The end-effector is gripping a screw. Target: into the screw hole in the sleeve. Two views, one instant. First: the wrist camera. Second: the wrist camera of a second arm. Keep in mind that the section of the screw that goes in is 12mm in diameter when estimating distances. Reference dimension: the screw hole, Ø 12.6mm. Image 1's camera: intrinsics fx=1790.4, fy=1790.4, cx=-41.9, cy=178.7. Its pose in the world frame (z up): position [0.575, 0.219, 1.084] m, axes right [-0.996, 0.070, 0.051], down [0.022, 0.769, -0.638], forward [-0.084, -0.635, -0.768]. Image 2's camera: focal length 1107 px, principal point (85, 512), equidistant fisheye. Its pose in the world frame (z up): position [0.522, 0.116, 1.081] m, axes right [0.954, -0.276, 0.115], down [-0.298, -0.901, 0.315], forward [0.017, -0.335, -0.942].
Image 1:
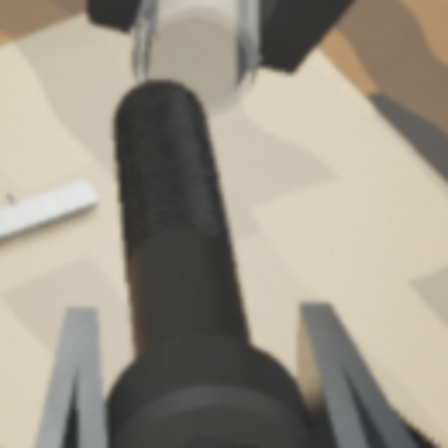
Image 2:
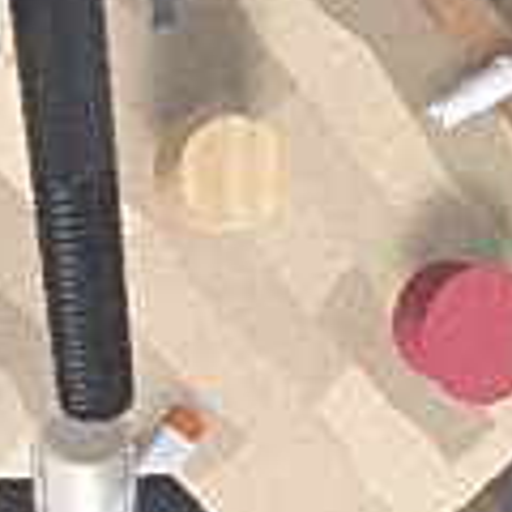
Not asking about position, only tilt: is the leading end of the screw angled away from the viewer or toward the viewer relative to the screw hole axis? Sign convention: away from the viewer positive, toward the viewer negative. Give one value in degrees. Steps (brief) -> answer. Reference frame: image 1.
Leading end at (158, 120)
50 mm back along its center line: (189, 327)
If it were straight, that would be at (140, 362)
The difference has a component of 36.3 px toward the viewer
At about 8.12 px/mm, that's 36.3 / 8.12 = 4.5 mm
Its rear end leans asin(4.5 / 50) = 5° that way, so its leading end points away from the viewer
=> 5
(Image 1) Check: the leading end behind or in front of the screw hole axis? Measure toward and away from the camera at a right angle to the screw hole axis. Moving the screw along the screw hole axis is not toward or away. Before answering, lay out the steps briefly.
Image 1: leading end at (158, 120), screw hole at (194, 64)
Image 2: leading end at (96, 400), screw hole at (82, 436)
Let g be the gap along the axis, d the offset away from image 1's camera, and s the offset to the right in image 1
s ≈ -4.0 mm
In image 1 it looks 7.1 mm out along the axis: 0.46 g + 0.89 d + 0.02 s = 7.1
In image 2 it looks 5.4 mm out along the axis: 0.84 g + 0.53 d - 0.12 s = 5.4
Solving: g = 1.1 mm, d = 7.5 mm
=> Behind
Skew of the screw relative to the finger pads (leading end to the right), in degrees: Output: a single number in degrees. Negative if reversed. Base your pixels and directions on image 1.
0
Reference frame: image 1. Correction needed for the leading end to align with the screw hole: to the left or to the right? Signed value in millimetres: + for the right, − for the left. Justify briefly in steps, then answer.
Leading end at (158, 120), screw hole at (194, 64)
Gap along the axis ≈ 1.1 mm
Pushed straight in, it lands at (159, 116)
Its miss has a component of 32.3 px to the left
Scale that way ≈ 8.17 px/mm
Offset = 32.3 / 8.17 = 4.0 mm
=> 4.0
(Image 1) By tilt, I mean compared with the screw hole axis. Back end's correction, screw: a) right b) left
b
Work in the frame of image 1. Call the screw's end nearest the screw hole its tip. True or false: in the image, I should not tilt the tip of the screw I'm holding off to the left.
True
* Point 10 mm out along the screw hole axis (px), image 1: (193, 103)
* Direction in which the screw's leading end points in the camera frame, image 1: [0.04, -0.44, 0.90]
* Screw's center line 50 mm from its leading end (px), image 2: (65, 90)
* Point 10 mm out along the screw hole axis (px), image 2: (81, 377)
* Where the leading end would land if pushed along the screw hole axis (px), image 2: (96, 406)
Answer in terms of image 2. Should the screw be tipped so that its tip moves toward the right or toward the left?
Its tip should move toward the left.
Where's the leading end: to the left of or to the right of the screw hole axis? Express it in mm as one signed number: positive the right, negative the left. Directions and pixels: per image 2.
2.1
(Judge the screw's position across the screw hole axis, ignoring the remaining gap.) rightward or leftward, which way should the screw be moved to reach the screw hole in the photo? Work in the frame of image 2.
leftward
